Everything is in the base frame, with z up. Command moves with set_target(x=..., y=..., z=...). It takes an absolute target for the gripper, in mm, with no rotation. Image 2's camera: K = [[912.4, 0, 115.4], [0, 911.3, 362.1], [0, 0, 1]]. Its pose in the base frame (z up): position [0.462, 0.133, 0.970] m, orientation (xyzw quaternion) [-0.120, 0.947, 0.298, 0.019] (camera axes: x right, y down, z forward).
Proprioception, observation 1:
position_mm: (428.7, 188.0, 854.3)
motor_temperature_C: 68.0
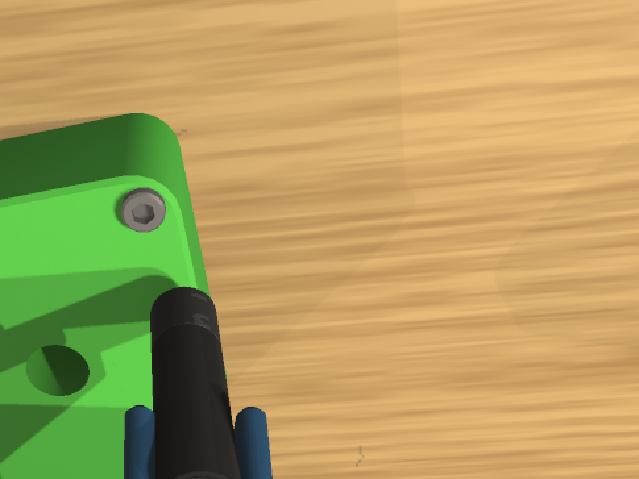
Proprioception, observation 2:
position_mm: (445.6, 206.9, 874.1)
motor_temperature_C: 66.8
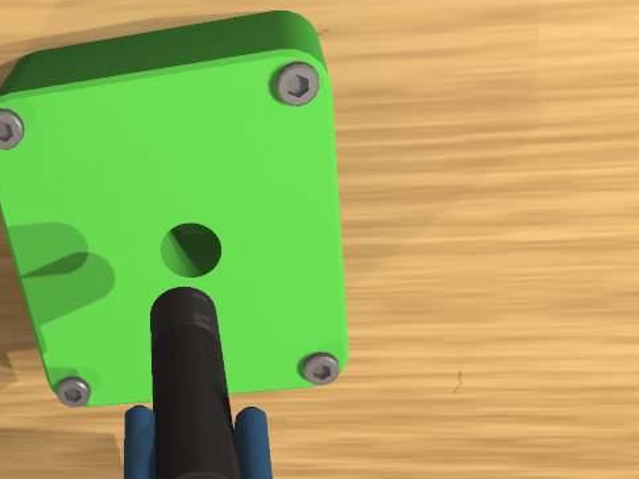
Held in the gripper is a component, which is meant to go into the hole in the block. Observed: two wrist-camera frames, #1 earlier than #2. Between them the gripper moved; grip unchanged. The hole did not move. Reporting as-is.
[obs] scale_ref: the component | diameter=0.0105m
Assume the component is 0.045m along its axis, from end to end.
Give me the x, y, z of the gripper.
(445.6, 206.9, 874.1)
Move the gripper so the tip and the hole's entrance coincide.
set_target(x=444.8, y=209.4, z=847.1)
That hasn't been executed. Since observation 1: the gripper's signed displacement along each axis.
(16.9, 18.9, 19.8)
